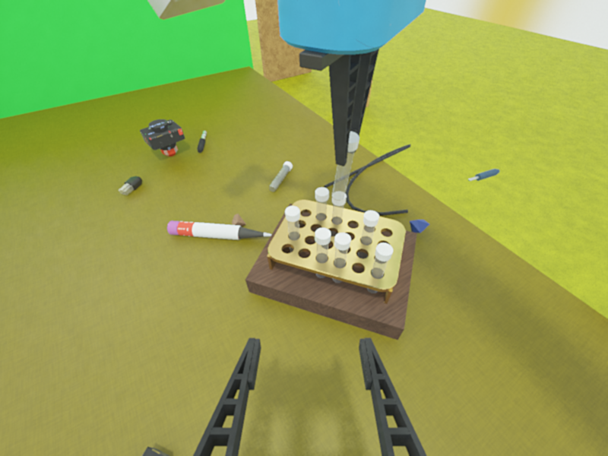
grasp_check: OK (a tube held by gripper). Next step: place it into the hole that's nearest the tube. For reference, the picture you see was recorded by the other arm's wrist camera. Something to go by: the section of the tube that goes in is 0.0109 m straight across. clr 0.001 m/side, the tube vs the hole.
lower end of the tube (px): (338, 196)
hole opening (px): (332, 232)
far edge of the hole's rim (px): (332, 227)
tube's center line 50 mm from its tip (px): (347, 152)
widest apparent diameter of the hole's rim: 12 px
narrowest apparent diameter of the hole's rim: 9 px
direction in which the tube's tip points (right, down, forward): [-0.06, 0.56, 0.82]
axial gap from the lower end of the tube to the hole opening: 51.6 mm
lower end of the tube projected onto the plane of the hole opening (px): (334, 234)

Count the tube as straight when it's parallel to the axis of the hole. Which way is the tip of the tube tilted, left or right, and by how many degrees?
Left, 4.4 degrees

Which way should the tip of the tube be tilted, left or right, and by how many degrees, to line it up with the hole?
Right, 4.4 degrees

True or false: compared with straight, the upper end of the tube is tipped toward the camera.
True

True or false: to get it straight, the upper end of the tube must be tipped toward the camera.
False

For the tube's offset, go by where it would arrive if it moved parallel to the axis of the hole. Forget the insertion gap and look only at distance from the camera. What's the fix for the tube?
Move it away from the camera.

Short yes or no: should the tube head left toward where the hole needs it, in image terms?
Yes
